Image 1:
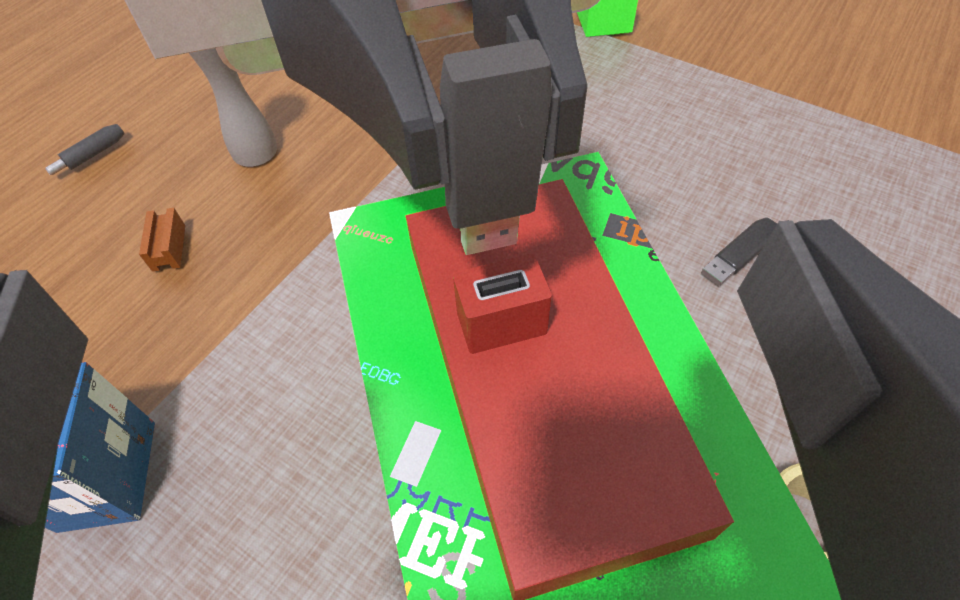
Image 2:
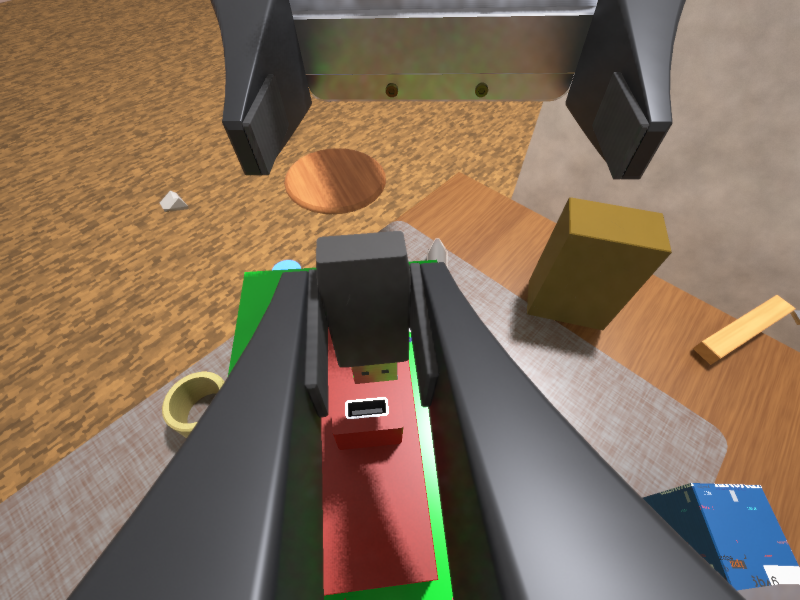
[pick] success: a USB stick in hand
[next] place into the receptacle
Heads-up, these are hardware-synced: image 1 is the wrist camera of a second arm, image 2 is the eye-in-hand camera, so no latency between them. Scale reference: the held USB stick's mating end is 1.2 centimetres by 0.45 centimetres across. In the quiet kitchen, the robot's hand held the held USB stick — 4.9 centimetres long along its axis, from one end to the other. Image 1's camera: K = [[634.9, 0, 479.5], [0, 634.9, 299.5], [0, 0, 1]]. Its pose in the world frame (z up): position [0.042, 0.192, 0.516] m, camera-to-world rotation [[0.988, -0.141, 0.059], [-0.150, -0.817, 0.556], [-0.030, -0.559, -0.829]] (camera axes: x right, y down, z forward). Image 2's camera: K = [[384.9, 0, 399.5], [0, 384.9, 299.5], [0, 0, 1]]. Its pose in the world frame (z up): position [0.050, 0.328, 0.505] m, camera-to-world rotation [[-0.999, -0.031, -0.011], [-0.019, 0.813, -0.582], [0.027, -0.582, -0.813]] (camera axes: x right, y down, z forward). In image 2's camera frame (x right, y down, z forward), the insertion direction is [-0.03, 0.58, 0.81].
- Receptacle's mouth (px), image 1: [501, 284]
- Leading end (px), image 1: [488, 242]
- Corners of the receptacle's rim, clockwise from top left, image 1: [475, 283], [521, 271], [527, 286], [480, 298]
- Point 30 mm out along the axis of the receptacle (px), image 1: [501, 203]
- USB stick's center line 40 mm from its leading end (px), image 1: [494, 104]
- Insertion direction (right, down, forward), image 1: [0.03, 0.56, 0.83]
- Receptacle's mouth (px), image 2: [367, 408]
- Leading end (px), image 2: [375, 375]
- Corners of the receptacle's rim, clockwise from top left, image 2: [347, 402], [385, 399], [386, 413], [348, 417]
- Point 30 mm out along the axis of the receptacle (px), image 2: [362, 366]
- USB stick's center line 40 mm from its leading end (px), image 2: [364, 279]
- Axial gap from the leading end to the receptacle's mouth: 20.3 mm
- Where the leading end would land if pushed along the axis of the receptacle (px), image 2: [377, 401]
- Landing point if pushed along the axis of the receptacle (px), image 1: [490, 293]

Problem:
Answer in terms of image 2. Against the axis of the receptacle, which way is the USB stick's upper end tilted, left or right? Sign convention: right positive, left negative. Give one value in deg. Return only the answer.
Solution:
-1

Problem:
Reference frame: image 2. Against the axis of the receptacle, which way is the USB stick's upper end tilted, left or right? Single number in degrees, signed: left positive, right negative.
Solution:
1

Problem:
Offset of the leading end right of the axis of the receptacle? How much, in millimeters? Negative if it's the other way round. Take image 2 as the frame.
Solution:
3.5

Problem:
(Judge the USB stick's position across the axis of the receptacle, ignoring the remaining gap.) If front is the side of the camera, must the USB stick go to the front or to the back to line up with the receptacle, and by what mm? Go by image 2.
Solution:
To the front, 1.7 mm.

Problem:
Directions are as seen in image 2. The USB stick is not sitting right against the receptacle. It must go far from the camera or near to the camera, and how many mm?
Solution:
Near to the camera, by 1.7 mm.

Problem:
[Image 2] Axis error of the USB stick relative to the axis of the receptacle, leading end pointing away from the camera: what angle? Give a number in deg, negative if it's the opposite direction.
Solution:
-4

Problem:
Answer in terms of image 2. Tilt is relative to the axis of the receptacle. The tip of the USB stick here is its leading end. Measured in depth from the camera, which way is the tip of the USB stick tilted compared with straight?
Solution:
Toward the camera

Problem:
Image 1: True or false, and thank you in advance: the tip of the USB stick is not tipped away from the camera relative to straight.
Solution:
False

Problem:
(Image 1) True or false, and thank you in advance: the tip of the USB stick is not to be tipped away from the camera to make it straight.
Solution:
True

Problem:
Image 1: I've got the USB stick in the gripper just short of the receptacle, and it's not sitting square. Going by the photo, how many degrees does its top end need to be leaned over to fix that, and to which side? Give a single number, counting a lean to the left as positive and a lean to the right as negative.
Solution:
2°
